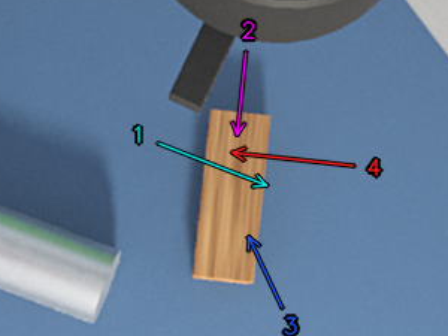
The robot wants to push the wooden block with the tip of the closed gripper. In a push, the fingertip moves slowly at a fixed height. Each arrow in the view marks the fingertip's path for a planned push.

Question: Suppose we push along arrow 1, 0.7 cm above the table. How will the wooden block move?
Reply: It slides, and turns clockwise by about 45° (seen from above).
